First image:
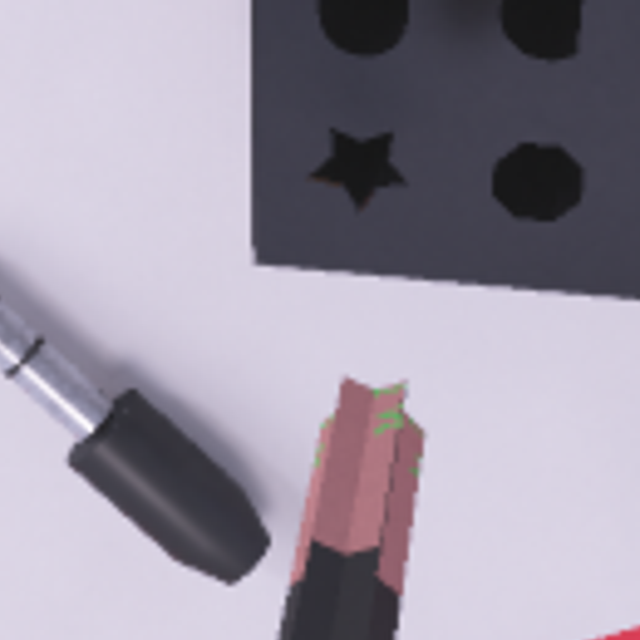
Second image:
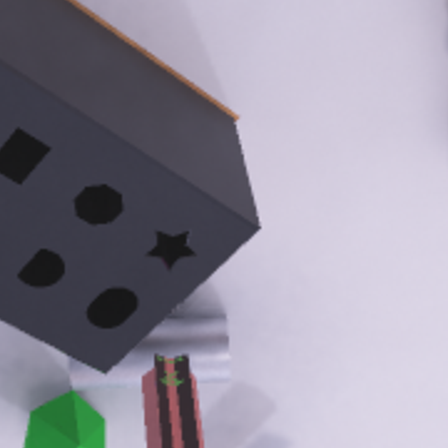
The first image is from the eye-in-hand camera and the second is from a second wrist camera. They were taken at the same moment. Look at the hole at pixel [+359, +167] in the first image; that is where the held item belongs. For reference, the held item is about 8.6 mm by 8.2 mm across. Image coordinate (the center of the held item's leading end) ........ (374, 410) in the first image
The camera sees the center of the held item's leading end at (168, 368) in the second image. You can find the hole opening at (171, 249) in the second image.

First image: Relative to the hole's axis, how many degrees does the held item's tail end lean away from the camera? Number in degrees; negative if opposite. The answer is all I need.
0
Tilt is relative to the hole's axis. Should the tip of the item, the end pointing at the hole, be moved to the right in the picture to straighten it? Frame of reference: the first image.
Yes
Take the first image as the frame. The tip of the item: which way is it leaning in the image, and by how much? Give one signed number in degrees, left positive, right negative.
2°
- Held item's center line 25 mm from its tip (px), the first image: (338, 615)
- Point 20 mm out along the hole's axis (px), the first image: (327, 284)
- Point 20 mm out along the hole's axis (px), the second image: (183, 323)
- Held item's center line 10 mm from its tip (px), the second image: (173, 414)
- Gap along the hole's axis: 35.5 mm
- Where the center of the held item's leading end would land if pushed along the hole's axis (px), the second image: (150, 228)
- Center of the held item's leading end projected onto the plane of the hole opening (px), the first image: (424, 185)
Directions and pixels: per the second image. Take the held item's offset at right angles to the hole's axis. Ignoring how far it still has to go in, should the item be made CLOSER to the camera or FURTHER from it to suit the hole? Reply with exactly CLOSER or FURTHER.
FURTHER
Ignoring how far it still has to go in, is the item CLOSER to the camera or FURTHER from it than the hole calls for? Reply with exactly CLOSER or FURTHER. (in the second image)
CLOSER
